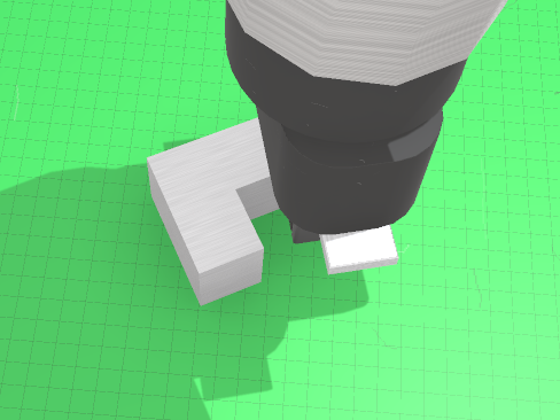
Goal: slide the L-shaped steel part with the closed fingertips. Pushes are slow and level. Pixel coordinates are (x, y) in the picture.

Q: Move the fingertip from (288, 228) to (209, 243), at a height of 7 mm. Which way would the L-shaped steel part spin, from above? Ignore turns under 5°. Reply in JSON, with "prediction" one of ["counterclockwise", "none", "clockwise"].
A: {"prediction": "clockwise"}
